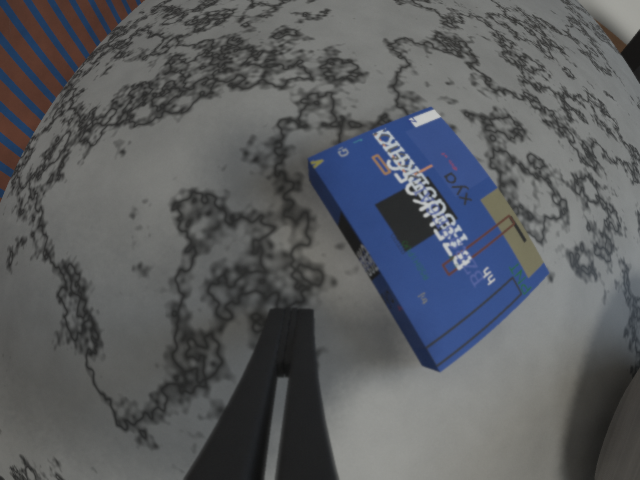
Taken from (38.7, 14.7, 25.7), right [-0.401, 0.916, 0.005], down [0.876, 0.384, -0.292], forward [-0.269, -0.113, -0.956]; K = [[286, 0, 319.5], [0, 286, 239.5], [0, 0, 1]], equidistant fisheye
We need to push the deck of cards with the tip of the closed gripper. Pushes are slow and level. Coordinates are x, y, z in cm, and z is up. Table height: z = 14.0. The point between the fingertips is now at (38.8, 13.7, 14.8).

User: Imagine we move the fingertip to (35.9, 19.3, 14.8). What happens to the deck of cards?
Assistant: It slides, and turns counterclockwise by about 25° (seen from above).
